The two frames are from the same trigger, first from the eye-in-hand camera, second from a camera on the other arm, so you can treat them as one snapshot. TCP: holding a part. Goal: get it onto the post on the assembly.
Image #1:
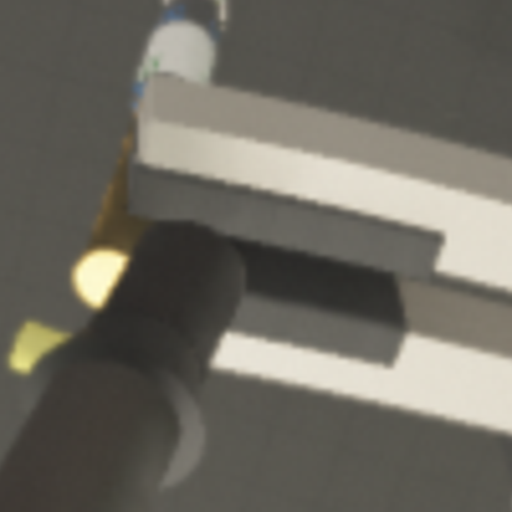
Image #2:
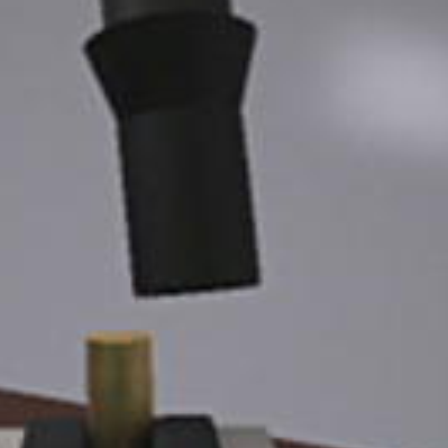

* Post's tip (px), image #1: (108, 280)
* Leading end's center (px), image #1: (189, 269)
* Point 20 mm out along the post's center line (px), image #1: (80, 369)
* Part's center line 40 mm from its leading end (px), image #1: (76, 484)
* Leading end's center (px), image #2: (197, 292)
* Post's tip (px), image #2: (118, 336)
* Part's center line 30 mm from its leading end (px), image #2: (169, 36)
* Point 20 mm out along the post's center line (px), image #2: (116, 173)
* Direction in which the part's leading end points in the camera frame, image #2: [0.10, 0.99, 0.07]
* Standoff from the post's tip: 6 mm
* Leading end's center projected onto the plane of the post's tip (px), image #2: (197, 348)
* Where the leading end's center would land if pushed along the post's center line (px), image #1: (195, 243)
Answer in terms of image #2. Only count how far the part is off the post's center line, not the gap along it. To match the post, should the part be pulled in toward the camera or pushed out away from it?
Pushed out
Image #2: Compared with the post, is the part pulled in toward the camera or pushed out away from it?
Pulled in
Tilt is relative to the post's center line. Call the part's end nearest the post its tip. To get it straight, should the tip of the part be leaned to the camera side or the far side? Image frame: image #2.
Lean it 8° to the far side.
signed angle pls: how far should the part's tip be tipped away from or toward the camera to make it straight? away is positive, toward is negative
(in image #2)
+8°
